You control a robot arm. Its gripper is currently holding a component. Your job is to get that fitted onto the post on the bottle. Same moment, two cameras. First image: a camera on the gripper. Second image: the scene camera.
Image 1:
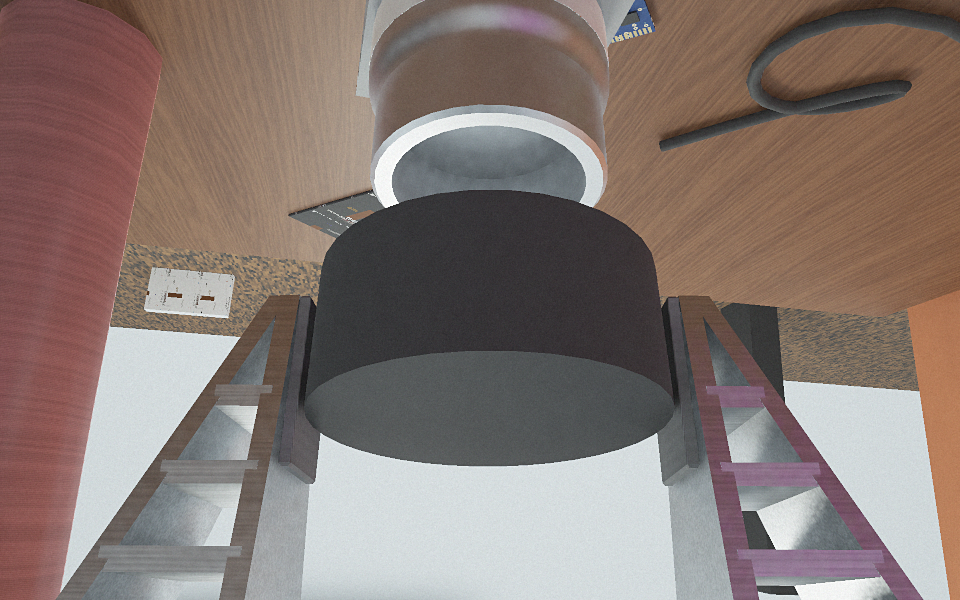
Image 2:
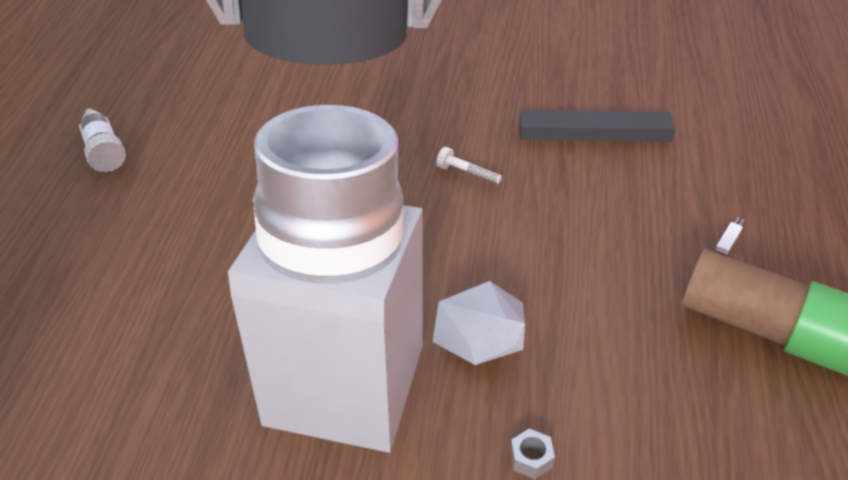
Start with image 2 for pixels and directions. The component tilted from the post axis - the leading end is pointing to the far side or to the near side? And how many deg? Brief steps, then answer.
If it were straight, the component would be seen about 67° from end-on
It's seen about 69° from end-on
Its rear end leans 69 - 67 = 2° to the far side, so its leading end points to the near side
Answer: near side, 2°
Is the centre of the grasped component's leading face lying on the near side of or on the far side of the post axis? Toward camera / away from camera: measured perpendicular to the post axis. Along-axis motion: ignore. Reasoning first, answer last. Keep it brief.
Image 2: leading end at x=325, y=32, post at x=326, y=137
Image 1: leading end at x=488, y=287, post at x=488, y=189
Let g be the gap along the axis, d the offset away from image 2's camera, and s the offset to the right in image 2
s ≈ 1.0 mm
In image 2 it looks 34.8 mm out along the axis: 0.87 g + 0.5 d = 34.8
In image 1 it looks 16.1 mm out along the axis: 0.82 g - 0.56 d - 0.04 s = 16.1
Solving: g = 30.7 mm, d = 16.2 mm
Answer: far side
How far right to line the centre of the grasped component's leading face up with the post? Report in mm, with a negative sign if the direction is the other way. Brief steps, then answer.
Leading end at x=325, y=32, post at x=326, y=137
Gap along the axis ≈ 30.8 mm
Pushed straight on, it lands at x=328, y=114
Its miss has a component of 3.0 px right
Scale that way ≈ 2.89 px/mm
Offset = 3.0 / 2.89 = 1.0 mm
Answer: -1.0
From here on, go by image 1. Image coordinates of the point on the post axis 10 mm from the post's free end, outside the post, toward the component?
x=488, y=230
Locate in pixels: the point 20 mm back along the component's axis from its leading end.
x=488, y=403
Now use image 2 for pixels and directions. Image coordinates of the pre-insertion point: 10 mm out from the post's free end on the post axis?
x=325, y=111
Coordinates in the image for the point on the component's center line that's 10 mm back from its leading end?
x=325, y=3
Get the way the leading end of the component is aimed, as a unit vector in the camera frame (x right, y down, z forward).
[-0.04, 0.83, 0.56]
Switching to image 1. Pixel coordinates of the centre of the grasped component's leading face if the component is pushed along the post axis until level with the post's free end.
x=488, y=138
